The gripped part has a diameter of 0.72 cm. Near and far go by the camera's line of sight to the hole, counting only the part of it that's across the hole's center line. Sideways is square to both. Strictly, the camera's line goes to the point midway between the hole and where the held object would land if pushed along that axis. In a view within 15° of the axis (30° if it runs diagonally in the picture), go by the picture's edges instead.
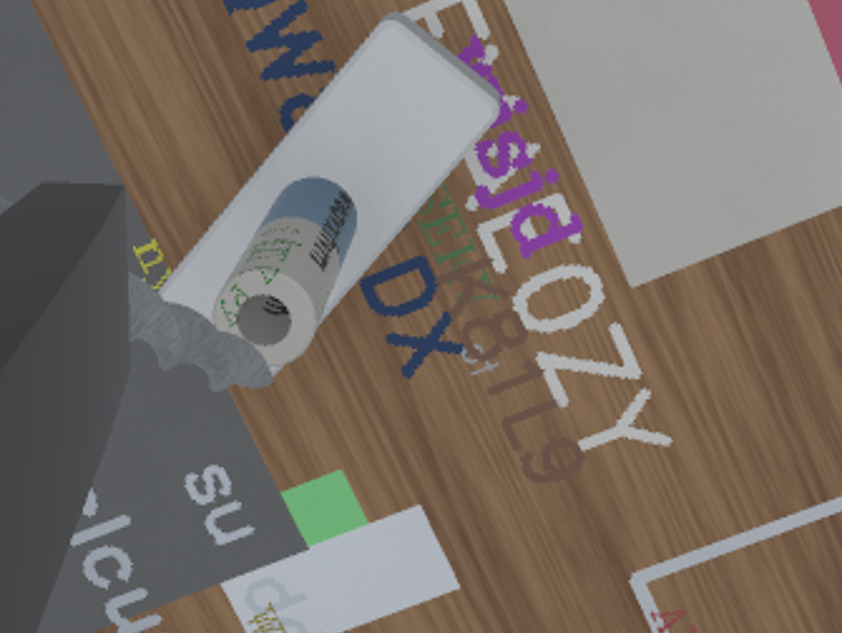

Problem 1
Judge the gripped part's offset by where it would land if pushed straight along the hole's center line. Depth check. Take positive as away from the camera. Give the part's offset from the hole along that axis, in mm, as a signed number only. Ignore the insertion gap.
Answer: +3

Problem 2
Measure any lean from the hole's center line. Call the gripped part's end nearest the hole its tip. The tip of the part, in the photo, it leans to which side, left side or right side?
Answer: right

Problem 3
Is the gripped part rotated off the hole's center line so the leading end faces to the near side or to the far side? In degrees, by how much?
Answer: Far side, 28 deg

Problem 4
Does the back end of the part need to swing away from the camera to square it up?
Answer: Yes

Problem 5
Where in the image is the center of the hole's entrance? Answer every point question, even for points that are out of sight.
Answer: (263, 320)

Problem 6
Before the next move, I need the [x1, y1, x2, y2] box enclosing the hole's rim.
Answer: [236, 294, 291, 345]

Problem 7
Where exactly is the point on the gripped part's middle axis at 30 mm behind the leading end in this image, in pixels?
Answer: (165, 333)

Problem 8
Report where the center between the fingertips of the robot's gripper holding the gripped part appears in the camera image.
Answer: (5, 268)

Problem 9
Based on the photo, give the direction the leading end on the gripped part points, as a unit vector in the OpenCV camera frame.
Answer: [0.12, 0.36, 0.92]

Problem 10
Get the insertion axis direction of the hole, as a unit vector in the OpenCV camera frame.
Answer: [0.04, -0.21, 0.98]

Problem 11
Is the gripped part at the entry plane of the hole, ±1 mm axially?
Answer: No

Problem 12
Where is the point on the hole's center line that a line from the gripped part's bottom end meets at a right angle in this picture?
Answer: (247, 353)
